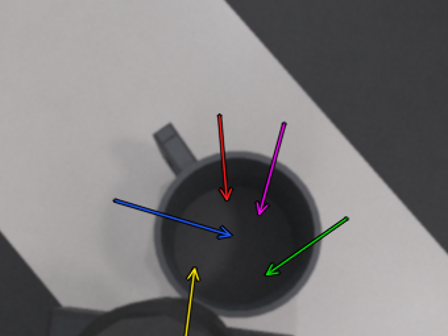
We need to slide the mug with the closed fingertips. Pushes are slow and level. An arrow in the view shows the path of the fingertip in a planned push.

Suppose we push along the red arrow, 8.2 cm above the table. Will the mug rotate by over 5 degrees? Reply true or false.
false
